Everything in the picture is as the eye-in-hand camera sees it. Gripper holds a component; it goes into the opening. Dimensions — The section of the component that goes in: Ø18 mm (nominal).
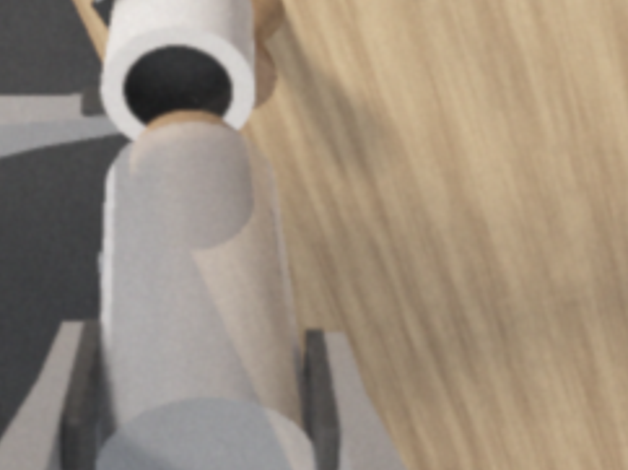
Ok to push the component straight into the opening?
No. Tilt the component's back end 4° left, pivoting on its tip. Shift the component 2.4 mm left and 0.6 mm to the near side. Then push it straight in.
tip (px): (189, 156)
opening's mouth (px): (177, 91)
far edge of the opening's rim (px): (175, 136)
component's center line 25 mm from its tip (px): (195, 270)
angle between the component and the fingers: 20°
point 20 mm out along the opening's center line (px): (172, 167)
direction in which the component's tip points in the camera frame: [-0.01, -0.54, 0.84]
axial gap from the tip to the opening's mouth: 16.5 mm
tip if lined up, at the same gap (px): (173, 152)
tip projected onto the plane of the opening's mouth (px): (192, 95)
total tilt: 4°
